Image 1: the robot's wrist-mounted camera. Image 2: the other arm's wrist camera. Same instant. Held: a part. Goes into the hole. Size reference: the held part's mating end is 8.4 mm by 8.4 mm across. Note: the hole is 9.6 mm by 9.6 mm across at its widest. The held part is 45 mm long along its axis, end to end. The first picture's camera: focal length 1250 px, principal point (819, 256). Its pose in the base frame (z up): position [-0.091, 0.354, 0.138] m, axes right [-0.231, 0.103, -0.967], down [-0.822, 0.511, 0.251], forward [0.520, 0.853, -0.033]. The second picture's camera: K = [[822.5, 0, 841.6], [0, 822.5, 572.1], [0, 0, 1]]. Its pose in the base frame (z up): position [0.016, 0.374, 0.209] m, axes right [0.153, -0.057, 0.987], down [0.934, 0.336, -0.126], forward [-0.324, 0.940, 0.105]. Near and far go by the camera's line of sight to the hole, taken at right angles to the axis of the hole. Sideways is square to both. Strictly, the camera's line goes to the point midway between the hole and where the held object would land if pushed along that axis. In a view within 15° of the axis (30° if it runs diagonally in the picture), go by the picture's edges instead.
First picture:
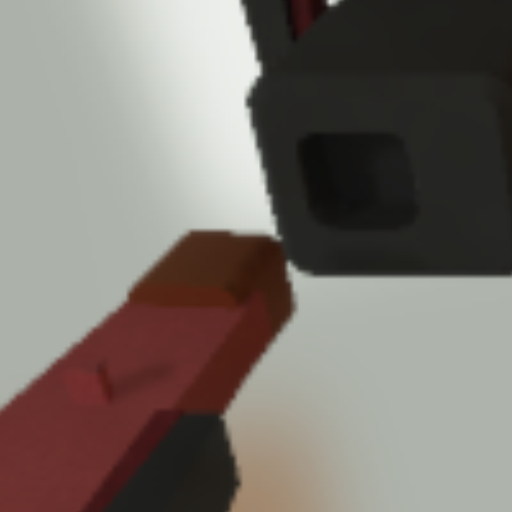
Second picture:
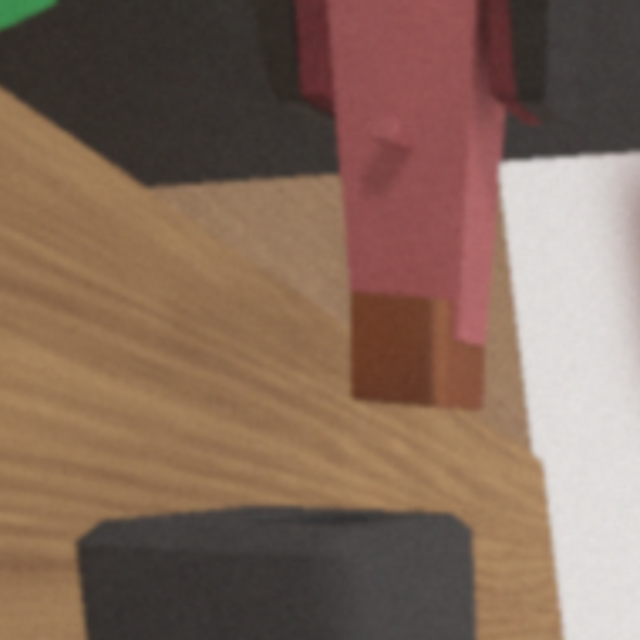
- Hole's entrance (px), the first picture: (359, 183)
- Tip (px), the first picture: (241, 273)
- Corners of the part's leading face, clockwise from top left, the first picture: (183, 229), (279, 233), (298, 316), (205, 312)
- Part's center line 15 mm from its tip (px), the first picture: (150, 378)
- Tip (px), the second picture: (420, 406)
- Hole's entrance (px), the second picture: (320, 518)
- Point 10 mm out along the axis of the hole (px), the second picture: (312, 399)
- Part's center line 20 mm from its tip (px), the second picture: (421, 164)
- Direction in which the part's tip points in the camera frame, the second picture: [-0.09, 0.98, 0.17]
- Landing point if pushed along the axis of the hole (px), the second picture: (425, 517)
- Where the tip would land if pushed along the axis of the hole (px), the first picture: (284, 217)

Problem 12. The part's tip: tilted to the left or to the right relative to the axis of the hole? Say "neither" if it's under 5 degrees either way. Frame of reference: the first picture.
neither

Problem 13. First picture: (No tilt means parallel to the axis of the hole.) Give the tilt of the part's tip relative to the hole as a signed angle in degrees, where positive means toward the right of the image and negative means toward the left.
+3°

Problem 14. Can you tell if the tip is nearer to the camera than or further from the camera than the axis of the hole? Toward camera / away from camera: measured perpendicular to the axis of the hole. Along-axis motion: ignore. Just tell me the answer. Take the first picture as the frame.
Further

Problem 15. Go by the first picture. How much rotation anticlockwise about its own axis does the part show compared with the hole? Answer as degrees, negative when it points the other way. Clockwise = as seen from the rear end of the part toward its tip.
-1

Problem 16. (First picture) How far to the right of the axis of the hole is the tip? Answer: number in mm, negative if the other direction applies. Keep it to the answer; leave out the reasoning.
-3.4

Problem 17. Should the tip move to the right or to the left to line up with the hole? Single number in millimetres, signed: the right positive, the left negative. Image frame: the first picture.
3.4

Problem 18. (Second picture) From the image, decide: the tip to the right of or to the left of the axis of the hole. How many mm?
Right, 8.0 mm

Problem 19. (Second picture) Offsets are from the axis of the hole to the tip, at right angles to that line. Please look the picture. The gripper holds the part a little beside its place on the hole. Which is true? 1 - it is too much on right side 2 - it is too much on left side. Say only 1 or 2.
1
